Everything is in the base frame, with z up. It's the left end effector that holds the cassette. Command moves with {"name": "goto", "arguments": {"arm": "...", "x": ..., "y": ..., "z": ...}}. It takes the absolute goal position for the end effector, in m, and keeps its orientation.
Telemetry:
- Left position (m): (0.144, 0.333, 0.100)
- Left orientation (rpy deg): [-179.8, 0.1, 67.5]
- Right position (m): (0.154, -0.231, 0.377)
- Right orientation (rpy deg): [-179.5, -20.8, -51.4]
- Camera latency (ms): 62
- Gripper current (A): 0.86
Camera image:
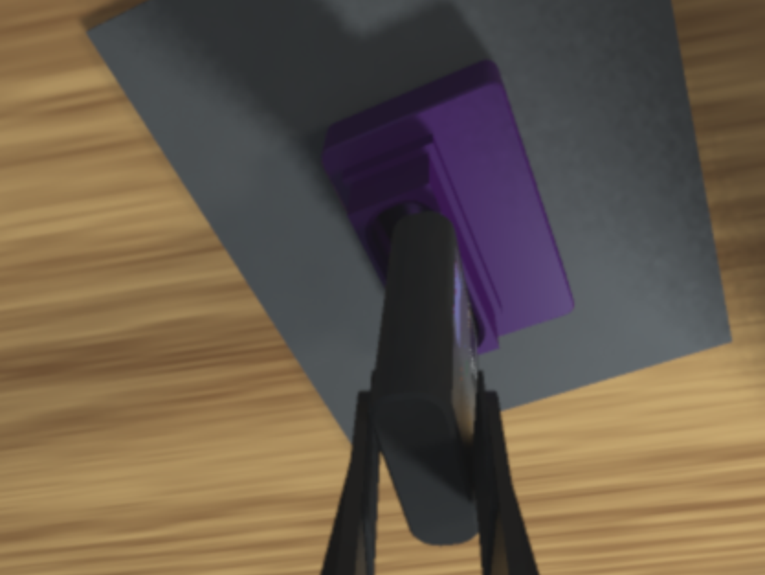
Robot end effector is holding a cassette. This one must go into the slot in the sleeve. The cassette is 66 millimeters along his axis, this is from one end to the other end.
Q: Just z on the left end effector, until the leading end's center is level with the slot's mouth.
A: {"name": "goto", "arguments": {"arm": "left", "x": 0.144, "y": 0.333, "z": 0.097}}
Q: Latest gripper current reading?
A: 0.86 A
